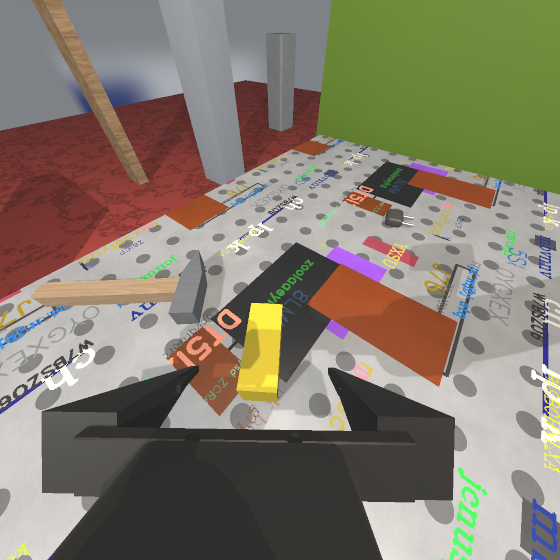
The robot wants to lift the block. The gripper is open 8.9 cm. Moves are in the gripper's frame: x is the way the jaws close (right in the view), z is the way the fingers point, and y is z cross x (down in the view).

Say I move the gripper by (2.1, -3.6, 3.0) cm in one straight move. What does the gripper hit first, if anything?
Nothing

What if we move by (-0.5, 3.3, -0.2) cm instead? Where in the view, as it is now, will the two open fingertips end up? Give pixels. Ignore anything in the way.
(191, 417) and (320, 419)

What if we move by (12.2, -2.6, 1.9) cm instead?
(365, 327) and (481, 328)

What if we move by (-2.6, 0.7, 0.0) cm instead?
(162, 378) and (290, 379)

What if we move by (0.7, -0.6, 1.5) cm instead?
(216, 351) and (333, 353)

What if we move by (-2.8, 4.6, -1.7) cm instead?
(143, 453) and (287, 456)

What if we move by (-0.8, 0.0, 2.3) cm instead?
(200, 356) and (312, 357)

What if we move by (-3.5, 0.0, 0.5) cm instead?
(154, 364) and (277, 366)

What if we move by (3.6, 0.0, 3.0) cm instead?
(256, 353) and (363, 354)
